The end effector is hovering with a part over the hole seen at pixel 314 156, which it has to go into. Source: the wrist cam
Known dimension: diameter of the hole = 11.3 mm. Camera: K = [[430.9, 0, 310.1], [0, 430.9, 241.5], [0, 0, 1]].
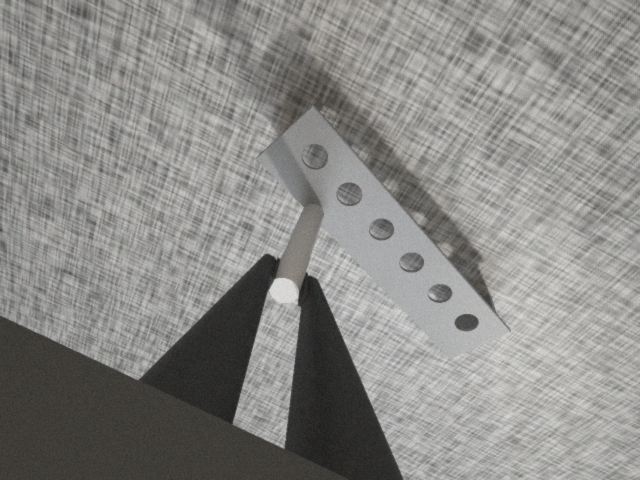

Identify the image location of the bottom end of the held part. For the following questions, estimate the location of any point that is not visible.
(313, 213)

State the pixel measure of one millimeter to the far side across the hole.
2.3

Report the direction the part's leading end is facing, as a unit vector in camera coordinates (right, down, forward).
[0.16, -0.47, 0.87]

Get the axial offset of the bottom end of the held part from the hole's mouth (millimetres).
2.0 mm

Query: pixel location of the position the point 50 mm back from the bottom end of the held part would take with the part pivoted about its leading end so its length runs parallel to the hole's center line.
(290, 279)

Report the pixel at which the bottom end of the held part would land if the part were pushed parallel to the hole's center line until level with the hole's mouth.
(314, 211)

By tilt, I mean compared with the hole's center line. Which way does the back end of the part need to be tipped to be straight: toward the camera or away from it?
The back end needs to be tipped away from the camera.

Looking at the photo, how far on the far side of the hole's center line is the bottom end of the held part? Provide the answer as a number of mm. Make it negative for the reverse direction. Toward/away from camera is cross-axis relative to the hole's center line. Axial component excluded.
24.0

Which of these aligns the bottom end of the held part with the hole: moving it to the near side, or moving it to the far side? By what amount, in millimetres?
near side, 24.0 mm
